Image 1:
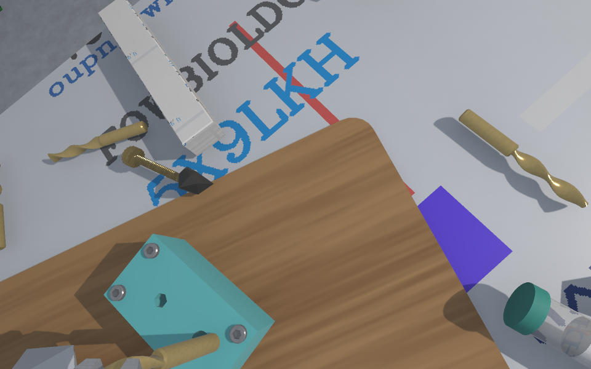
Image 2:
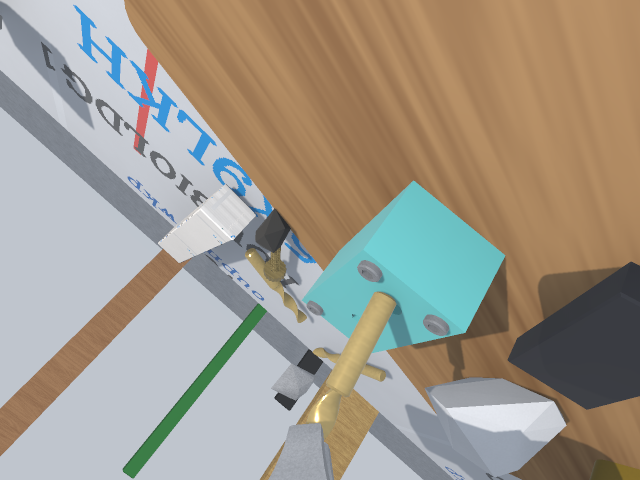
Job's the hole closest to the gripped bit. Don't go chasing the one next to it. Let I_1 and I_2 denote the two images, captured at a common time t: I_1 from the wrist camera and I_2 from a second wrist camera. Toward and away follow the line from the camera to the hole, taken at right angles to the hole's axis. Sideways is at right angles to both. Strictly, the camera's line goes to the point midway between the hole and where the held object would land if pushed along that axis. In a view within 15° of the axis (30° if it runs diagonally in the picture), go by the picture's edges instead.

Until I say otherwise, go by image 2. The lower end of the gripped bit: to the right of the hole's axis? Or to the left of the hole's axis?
Left
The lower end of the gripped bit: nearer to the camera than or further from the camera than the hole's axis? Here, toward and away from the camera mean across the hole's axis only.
Nearer
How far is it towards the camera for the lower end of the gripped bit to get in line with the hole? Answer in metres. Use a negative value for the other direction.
-0.006
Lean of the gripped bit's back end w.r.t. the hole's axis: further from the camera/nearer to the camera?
Further
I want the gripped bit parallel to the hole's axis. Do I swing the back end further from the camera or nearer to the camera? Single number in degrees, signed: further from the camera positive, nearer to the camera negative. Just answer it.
-11
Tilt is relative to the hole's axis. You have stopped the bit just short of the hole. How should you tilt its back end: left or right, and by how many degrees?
Left, 5°
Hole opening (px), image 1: (200, 341)
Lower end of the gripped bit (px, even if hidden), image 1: (213, 342)
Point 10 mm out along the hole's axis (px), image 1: (187, 346)
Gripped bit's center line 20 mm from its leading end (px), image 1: (177, 354)
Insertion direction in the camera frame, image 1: [0.18, 0.26, 0.95]
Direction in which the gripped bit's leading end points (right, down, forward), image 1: [0.38, 0.24, 0.90]
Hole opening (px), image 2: (390, 306)
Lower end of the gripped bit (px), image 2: (386, 296)
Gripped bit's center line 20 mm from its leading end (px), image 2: (352, 361)
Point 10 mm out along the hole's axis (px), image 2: (372, 333)
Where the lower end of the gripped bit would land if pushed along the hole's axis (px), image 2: (387, 294)
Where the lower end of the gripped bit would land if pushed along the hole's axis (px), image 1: (214, 341)
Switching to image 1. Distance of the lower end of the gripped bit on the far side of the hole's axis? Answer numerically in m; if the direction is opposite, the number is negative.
-0.006
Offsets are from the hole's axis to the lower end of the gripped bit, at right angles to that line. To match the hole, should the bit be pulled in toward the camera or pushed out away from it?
Pushed out
